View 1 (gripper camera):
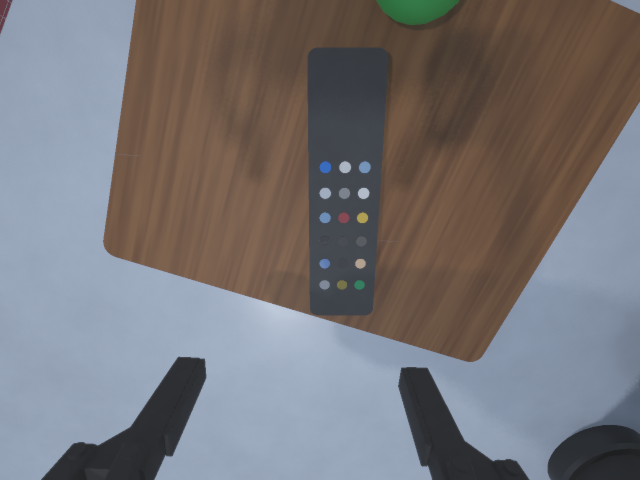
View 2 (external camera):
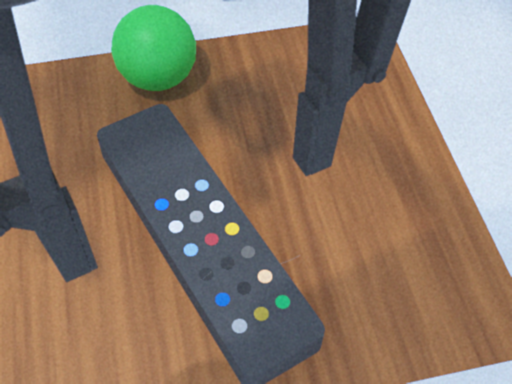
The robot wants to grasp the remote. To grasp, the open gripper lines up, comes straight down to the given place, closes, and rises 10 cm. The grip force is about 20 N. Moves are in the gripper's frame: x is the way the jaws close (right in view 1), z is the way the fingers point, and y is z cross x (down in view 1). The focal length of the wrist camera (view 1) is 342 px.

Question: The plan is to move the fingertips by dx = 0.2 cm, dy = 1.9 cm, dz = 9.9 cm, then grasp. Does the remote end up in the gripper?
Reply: No.

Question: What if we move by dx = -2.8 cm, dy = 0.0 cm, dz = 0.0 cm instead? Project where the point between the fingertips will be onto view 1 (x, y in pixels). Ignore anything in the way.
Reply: [235, 369]

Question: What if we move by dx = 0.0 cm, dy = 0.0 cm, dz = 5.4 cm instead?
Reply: [307, 305]

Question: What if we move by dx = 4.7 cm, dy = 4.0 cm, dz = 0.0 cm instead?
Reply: [401, 446]

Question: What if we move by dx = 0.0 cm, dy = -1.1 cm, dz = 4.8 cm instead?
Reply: [308, 292]

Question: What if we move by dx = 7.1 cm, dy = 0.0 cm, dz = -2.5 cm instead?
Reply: [500, 430]

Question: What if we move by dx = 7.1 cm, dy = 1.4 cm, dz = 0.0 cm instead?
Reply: [464, 404]

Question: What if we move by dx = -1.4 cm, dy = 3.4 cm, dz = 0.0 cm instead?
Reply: [269, 432]
